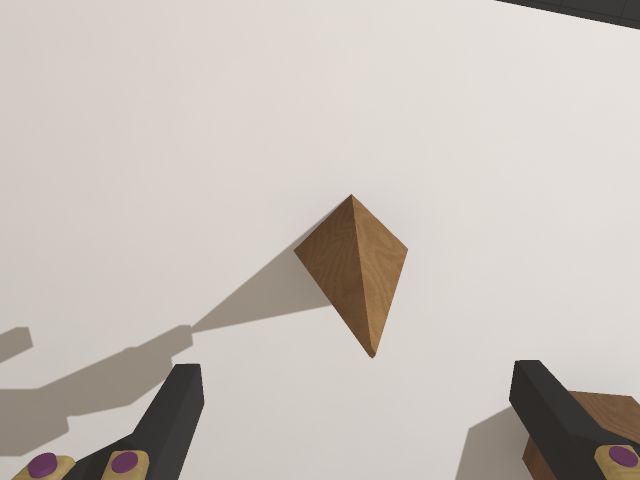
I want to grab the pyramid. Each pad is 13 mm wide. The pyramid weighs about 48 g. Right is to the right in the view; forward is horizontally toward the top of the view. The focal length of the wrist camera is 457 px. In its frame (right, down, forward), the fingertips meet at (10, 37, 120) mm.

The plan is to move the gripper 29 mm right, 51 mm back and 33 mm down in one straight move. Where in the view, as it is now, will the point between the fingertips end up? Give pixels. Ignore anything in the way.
(425, 441)

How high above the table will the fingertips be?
111 mm

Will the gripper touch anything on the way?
No
